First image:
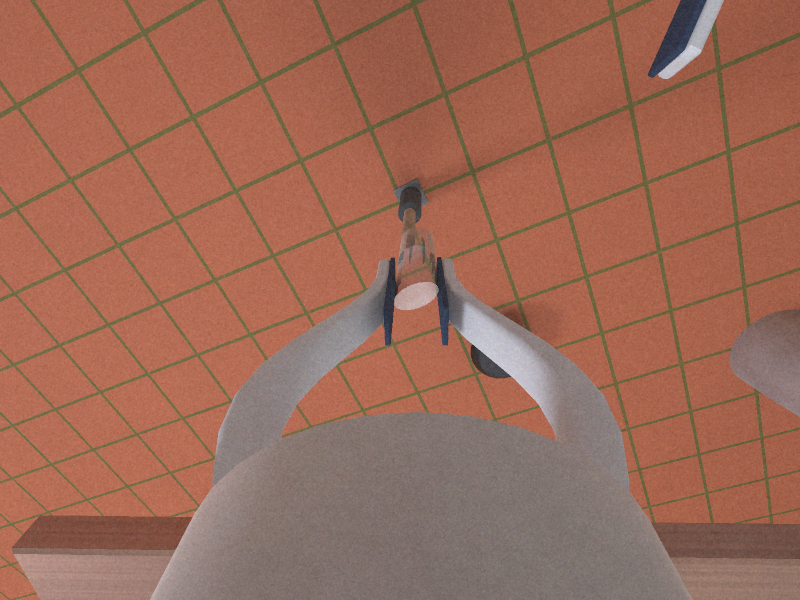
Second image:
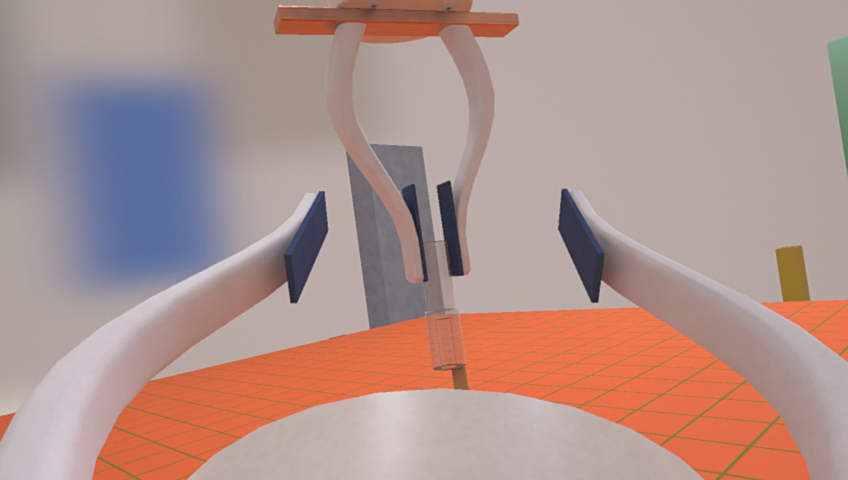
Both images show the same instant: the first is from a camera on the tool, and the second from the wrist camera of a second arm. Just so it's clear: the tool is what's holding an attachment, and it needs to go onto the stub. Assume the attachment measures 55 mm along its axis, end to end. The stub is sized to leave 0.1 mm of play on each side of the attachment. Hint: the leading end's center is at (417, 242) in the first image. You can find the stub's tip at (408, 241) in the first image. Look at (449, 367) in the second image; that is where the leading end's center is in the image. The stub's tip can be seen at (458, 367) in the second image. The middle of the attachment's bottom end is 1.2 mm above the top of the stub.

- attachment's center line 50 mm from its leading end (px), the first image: (416, 290)
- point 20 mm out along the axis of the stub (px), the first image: (407, 257)
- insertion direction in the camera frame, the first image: [0.04, -0.43, 0.90]
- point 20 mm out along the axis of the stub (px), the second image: (452, 322)
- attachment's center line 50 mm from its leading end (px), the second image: (434, 252)
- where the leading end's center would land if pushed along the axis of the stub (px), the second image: (449, 369)
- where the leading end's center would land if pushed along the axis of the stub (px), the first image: (417, 241)

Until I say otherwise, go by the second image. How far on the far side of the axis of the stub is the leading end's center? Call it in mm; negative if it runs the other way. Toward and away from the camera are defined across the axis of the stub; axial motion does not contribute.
-1.6

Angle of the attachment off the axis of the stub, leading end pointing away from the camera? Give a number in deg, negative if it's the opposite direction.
-1
